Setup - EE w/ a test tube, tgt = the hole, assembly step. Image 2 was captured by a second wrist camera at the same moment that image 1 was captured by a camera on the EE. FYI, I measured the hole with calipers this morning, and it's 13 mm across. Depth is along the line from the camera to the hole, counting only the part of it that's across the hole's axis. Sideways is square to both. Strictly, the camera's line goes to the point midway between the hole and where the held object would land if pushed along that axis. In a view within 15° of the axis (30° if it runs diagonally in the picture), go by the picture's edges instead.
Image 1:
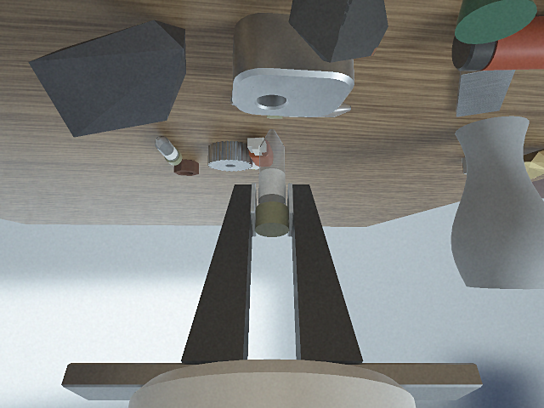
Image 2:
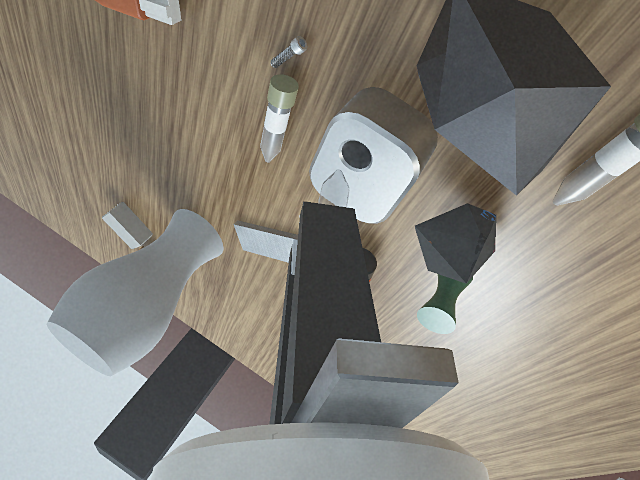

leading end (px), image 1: (272, 131)
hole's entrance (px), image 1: (271, 102)
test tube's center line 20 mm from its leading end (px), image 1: (272, 169)
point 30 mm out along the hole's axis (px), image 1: (272, 169)
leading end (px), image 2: (338, 171)
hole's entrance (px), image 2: (355, 156)
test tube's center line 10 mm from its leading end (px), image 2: (335, 189)
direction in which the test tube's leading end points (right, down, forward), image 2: [0.15, -0.76, 0.63]
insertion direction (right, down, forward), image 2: [0.47, -0.64, 0.61]
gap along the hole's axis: 12.4 mm
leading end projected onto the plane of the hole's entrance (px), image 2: (352, 155)
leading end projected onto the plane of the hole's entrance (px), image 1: (271, 103)

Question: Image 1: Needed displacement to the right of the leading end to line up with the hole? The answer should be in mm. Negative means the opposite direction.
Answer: -0.1

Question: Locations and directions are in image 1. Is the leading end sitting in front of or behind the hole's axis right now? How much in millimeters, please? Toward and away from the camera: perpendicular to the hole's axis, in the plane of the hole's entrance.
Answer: 1.2 mm behind

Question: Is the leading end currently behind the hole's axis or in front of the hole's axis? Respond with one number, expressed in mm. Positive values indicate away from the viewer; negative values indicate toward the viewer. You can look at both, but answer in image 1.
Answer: 1.2

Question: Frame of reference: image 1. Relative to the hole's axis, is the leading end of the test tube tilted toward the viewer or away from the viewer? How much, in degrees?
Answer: 20 deg away

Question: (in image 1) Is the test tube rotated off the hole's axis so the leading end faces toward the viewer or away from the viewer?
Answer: away
